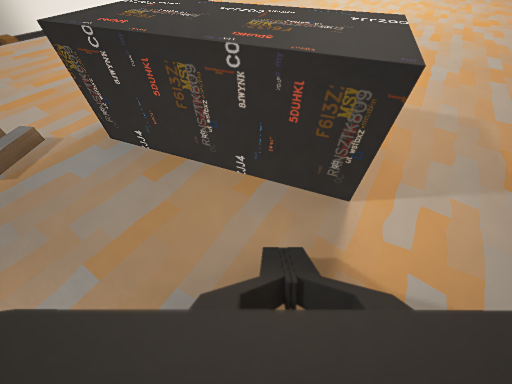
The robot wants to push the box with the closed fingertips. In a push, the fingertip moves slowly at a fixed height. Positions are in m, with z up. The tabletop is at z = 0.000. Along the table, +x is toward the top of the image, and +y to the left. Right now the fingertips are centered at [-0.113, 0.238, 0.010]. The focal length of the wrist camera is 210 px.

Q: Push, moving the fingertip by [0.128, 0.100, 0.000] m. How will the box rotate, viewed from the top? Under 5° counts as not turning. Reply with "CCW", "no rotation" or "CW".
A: CW

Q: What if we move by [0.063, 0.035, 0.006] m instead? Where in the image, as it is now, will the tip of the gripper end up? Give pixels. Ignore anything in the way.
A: [221, 159]

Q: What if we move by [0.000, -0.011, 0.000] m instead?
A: [305, 258]

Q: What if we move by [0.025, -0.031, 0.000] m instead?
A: [335, 215]
